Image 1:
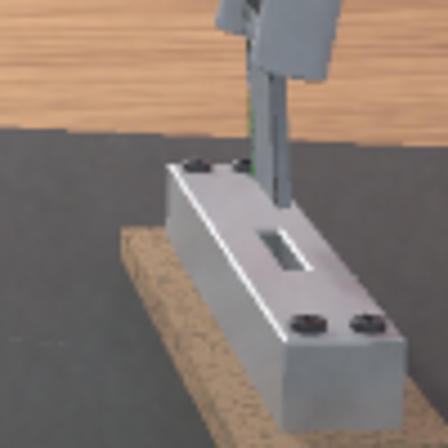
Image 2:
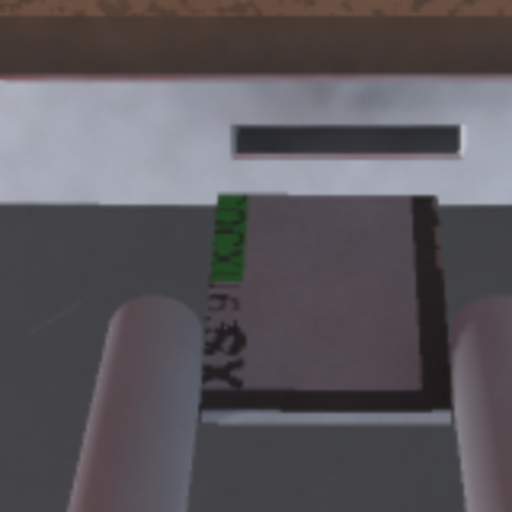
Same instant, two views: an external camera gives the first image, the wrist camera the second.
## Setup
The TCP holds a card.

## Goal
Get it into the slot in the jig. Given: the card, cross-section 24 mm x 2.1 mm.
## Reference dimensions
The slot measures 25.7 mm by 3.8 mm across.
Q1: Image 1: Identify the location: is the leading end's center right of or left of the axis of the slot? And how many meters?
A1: Left, 0.0022 m
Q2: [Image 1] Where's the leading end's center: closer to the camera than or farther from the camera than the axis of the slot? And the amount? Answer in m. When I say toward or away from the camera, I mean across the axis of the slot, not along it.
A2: Farther, 0.0020 m
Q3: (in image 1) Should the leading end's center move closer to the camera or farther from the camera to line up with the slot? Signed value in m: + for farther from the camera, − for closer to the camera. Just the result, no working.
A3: -0.0020
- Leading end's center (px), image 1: (270, 192)
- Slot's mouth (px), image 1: (281, 248)
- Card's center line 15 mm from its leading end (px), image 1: (267, 101)
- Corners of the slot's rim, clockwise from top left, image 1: (256, 229), (279, 229), (308, 269), (285, 269)
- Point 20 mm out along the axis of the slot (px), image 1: (286, 128)
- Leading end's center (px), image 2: (327, 200)
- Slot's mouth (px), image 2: (348, 142)
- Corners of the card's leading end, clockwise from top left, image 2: (217, 192), (437, 193), (436, 207), (218, 207)
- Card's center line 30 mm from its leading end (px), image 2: (326, 402)
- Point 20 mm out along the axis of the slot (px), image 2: (350, 250)
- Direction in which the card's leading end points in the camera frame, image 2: [0.00, -0.55, 0.83]
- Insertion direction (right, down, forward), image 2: [0.00, -0.49, 0.87]
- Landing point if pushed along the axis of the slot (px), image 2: (327, 154)
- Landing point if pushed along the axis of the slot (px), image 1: (268, 244)
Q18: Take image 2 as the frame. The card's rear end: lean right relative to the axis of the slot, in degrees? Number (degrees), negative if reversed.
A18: -0.3
